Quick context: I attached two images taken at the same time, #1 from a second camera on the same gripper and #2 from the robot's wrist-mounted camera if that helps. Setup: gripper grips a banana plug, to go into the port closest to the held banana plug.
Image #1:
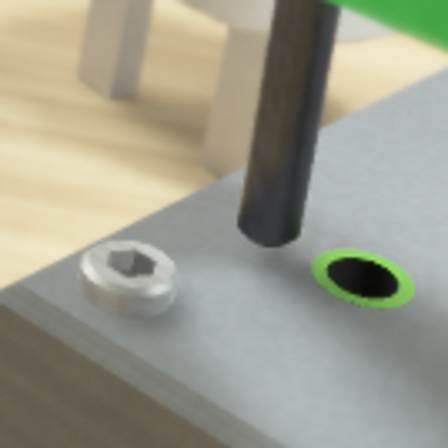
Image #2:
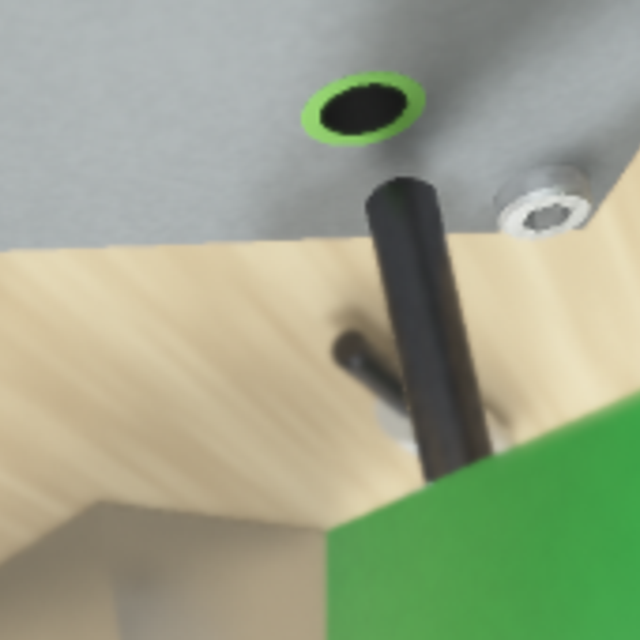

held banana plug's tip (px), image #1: (267, 236)
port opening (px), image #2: (363, 109)
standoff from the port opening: 1 mm
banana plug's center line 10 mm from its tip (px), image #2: (435, 358)
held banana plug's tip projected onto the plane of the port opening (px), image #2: (393, 167)
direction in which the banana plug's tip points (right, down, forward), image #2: [-0.20, -0.96, 0.22]
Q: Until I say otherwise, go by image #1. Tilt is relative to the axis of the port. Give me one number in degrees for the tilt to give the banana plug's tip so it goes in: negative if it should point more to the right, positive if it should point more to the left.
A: +2.2°
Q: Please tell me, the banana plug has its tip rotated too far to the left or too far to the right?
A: Too far to the right.
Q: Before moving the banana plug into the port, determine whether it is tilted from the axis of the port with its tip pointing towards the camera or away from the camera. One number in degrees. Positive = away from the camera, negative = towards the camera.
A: -0.1
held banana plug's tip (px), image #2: (398, 189)
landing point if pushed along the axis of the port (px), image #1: (262, 255)
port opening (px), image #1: (362, 278)
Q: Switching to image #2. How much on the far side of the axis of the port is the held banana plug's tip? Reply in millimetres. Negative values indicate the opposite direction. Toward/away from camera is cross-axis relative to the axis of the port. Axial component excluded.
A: 6
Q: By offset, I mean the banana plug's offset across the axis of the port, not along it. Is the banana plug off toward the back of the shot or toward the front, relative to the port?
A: Toward the back
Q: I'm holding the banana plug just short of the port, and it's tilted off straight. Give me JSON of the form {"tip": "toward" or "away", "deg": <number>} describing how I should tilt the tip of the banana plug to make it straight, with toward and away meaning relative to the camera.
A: {"tip": "away", "deg": 2.2}
